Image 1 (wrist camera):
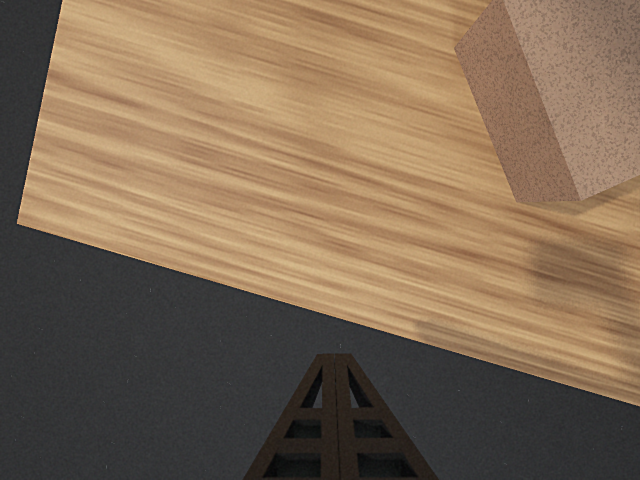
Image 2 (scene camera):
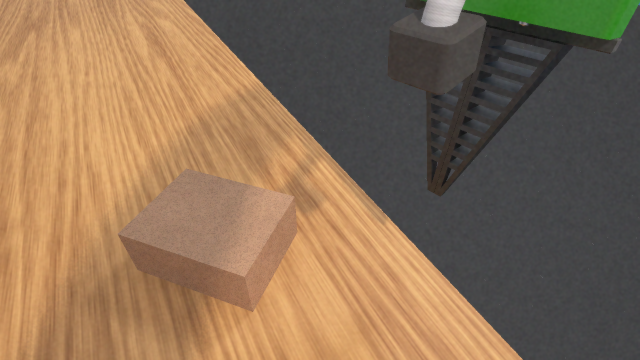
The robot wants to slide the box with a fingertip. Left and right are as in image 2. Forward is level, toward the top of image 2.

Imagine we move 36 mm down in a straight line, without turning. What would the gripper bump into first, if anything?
Nothing
